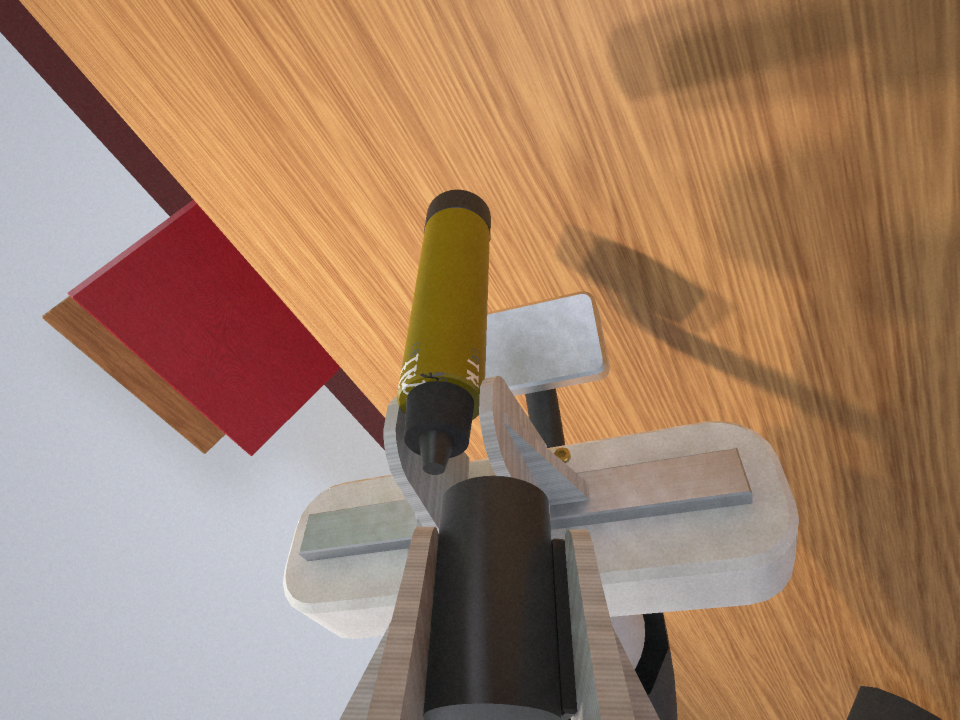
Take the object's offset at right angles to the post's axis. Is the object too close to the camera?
Yes.

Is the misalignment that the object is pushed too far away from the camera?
No

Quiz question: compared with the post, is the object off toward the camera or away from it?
Toward it

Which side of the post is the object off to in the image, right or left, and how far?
Right, 12.2 mm
